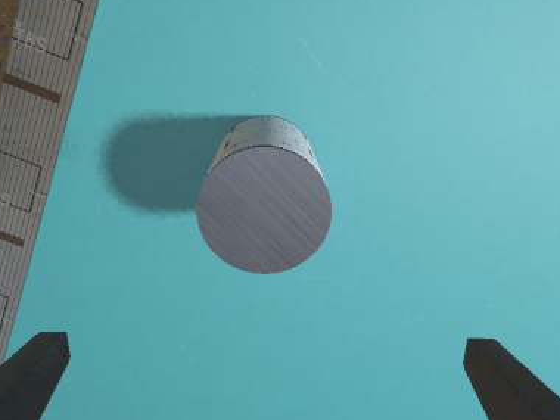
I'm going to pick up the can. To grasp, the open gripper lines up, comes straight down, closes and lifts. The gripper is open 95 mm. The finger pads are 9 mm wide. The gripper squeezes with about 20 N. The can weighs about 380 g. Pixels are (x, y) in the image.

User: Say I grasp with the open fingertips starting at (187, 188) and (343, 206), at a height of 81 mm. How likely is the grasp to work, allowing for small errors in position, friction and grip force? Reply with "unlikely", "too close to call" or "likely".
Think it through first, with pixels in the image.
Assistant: Way in: clear.
The fingers overlap it by 29 mm from their tips.
Width at the pads: 73 mm
Once gripped, the pads press on it head-on.
Weight: about 380 g
Center of mass: (264, 184), 1 mm horizontally from the middle of where it's gripped
The pads can hold that.
Answer: likely
